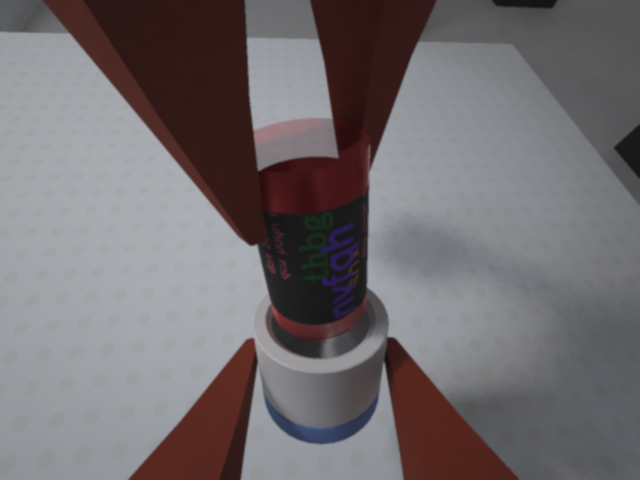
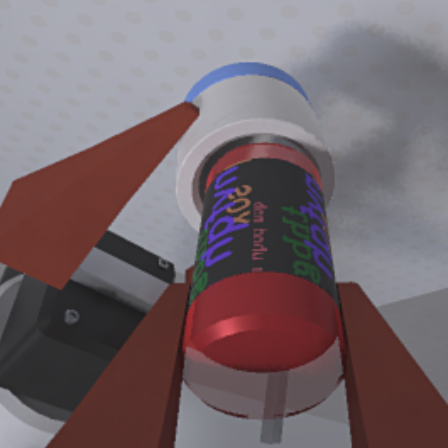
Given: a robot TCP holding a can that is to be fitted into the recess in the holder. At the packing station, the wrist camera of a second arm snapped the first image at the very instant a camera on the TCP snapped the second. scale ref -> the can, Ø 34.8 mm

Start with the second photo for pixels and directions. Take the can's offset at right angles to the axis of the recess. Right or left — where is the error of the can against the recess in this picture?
Right
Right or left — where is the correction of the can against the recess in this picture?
Left
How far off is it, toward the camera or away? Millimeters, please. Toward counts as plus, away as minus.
+2.2 mm
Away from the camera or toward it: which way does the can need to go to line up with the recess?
away
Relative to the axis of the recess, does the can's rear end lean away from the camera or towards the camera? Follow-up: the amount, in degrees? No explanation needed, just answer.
1° away
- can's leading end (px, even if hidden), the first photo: (319, 303)
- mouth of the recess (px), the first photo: (320, 314)
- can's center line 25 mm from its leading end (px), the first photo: (314, 251)
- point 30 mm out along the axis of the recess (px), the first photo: (319, 245)
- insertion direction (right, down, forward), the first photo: [0.01, 0.86, 0.51]
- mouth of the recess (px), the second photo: (257, 188)
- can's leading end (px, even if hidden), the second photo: (264, 186)
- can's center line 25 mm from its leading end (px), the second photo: (264, 244)
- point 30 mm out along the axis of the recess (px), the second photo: (269, 256)
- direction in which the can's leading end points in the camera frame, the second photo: [-0.02, -0.52, 0.85]
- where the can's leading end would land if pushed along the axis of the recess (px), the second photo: (263, 181)
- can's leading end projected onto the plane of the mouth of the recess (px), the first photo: (319, 308)
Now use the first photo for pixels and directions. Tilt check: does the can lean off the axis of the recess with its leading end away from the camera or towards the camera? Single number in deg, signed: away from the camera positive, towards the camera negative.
6
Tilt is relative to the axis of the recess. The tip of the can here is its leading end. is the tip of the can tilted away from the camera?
yes
